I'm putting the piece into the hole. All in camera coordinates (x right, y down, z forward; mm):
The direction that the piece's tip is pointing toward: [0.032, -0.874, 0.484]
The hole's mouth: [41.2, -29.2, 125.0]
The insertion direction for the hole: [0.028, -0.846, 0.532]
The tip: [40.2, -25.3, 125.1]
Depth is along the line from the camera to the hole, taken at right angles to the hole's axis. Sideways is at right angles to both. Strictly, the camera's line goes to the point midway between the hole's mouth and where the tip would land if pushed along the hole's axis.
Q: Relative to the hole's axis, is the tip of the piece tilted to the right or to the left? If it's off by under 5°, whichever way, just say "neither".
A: neither
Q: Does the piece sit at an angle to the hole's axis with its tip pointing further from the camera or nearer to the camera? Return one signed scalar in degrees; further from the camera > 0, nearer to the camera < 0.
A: -3
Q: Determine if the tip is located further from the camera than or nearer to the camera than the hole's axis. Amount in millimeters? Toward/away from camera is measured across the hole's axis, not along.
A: 2 mm further
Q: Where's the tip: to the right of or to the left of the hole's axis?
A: Left
